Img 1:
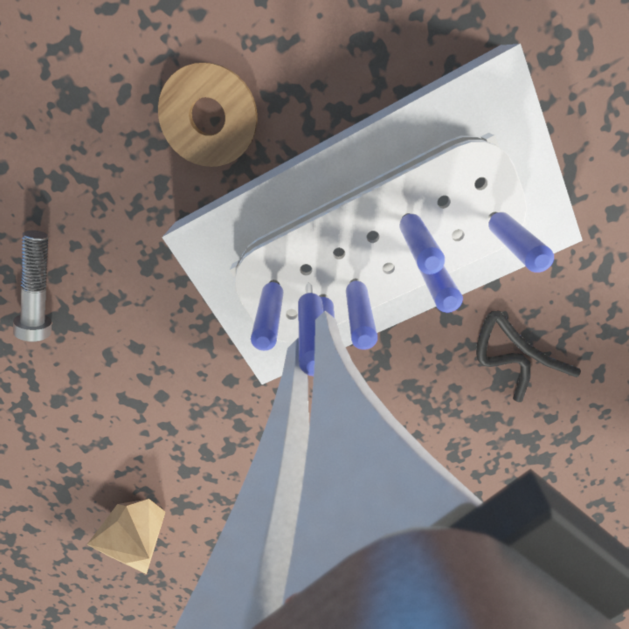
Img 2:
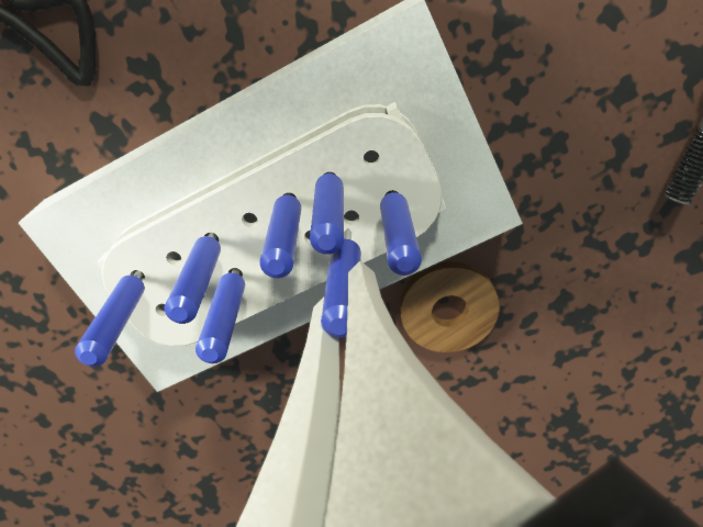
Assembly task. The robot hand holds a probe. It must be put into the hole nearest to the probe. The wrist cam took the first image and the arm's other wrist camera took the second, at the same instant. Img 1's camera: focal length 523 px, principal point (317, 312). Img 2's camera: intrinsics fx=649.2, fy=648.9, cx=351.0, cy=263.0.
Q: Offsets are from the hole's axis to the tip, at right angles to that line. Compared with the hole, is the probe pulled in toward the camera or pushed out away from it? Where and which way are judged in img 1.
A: Pushed out
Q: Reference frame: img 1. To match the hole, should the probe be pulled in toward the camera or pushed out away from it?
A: Pulled in
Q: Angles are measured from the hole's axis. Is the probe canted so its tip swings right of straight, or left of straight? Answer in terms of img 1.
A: Left
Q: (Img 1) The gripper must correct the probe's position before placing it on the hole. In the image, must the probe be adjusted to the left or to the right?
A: To the left
